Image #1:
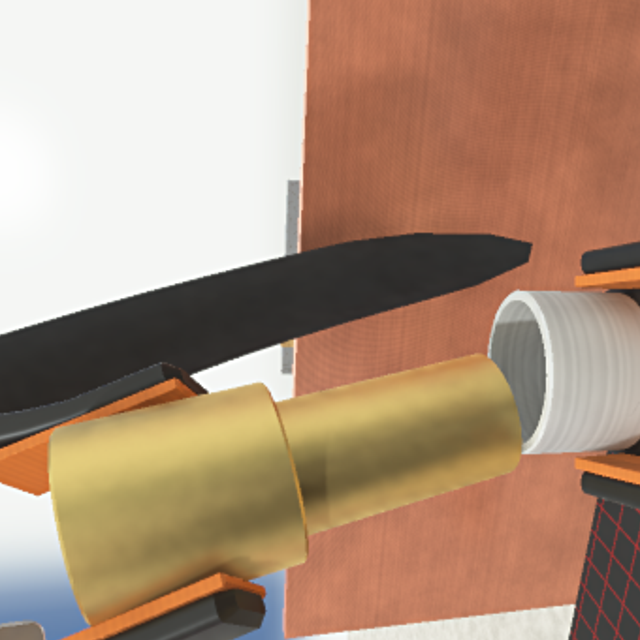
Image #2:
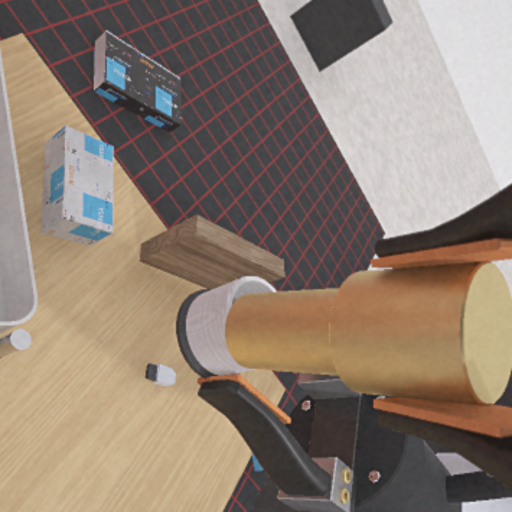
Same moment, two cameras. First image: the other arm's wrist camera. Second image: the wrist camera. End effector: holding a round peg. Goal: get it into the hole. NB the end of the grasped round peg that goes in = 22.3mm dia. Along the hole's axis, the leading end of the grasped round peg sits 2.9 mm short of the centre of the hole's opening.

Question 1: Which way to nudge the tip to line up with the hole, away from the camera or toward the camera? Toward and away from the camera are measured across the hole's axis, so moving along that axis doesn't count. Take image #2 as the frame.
Away
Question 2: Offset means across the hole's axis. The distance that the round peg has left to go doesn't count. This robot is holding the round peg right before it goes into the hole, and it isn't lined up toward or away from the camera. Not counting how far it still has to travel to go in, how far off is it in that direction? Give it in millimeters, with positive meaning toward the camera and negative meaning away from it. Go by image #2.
+8.8 mm
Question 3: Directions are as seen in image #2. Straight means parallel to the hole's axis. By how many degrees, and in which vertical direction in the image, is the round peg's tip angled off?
12.6° up
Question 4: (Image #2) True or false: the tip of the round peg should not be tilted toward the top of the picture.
True
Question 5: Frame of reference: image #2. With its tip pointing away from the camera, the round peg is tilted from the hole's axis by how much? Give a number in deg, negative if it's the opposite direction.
4.2
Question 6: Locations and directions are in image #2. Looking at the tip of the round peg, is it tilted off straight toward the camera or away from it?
Away
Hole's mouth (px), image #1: (515, 372)
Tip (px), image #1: (490, 413)
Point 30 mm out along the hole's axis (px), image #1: (345, 373)
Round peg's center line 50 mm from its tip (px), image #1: (208, 490)
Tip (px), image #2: (252, 330)
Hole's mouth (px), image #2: (261, 319)
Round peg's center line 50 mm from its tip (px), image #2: (407, 332)
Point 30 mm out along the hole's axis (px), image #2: (340, 294)
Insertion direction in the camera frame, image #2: [-0.73, 0.23, 0.64]
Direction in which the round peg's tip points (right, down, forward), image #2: [-0.73, 0.01, 0.68]
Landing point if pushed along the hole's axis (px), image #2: (245, 333)
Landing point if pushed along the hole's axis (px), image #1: (504, 412)
